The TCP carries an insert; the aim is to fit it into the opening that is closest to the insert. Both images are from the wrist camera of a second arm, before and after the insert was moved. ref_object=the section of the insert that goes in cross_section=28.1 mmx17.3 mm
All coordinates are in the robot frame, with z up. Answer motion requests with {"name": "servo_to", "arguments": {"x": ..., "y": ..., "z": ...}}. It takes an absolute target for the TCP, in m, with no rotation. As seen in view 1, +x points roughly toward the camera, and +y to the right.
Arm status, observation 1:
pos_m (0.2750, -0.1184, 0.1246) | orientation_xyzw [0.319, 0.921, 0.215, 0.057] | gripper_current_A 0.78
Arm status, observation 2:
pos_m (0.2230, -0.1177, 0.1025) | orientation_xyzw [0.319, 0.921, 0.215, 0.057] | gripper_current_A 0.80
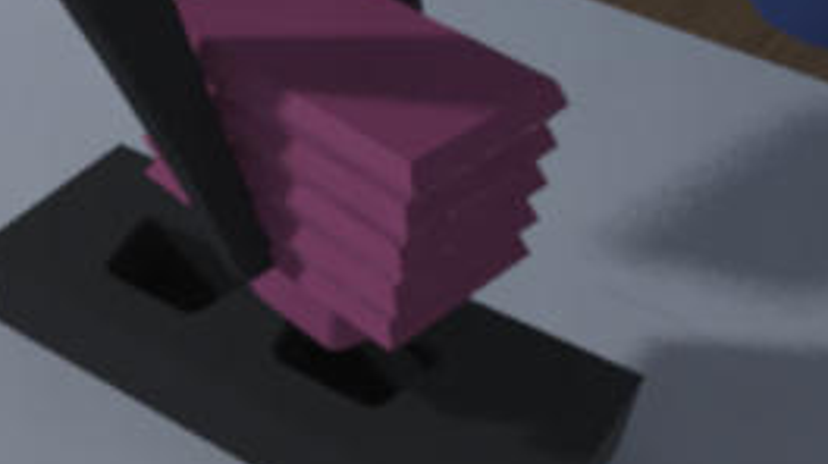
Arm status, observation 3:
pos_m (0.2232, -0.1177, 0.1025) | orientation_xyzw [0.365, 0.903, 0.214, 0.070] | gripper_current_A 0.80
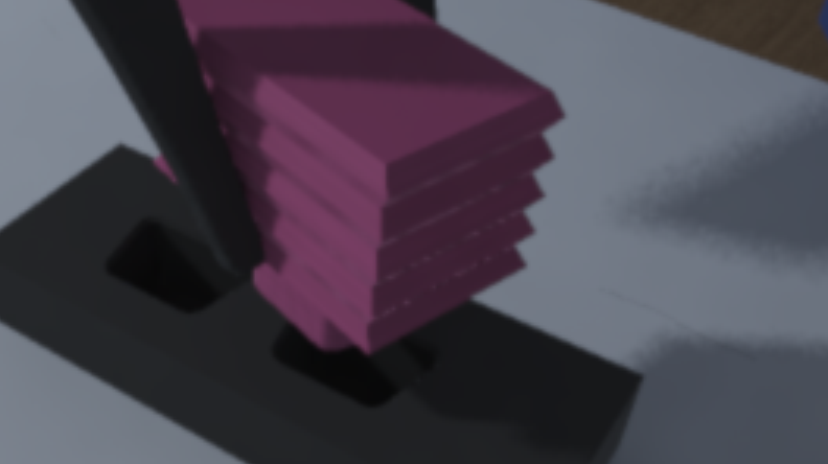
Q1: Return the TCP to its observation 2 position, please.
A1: {"name": "servo_to", "arguments": {"x": 0.2230, "y": -0.1177, "z": 0.1025}}
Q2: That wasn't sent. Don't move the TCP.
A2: {"name": "servo_to", "arguments": {"x": 0.2232, "y": -0.1177, "z": 0.1025}}
